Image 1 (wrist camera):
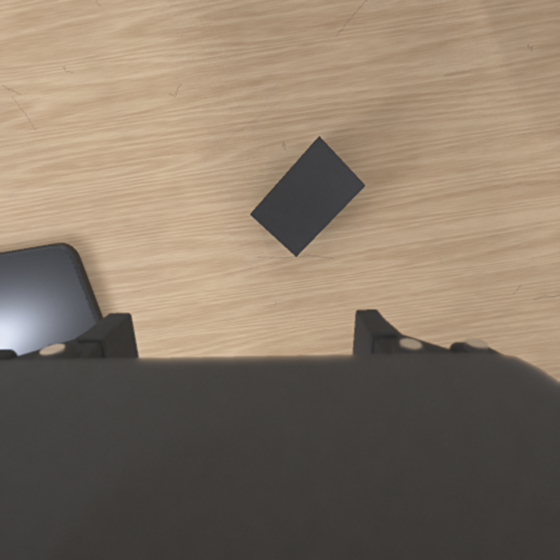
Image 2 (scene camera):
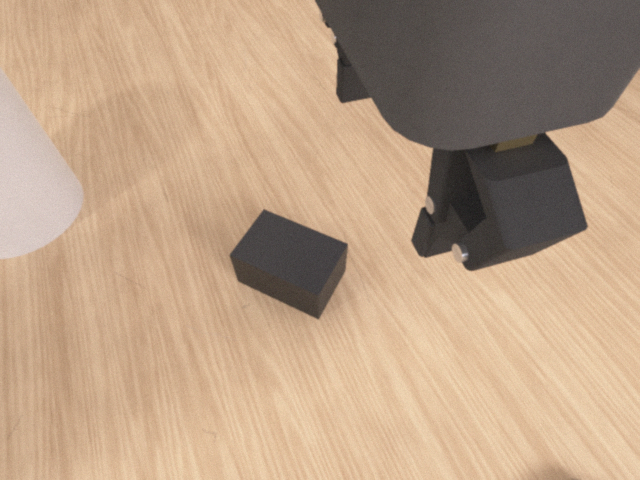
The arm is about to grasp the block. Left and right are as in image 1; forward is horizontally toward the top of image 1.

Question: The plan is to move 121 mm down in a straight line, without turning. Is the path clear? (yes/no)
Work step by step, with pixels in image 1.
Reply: Path of the gripper's tip: [245, 336] to [261, 251]
Height above the table: 111 mm to -11 mm
After 111 mm, a finger hits the table at [321, 266].
Answer: no
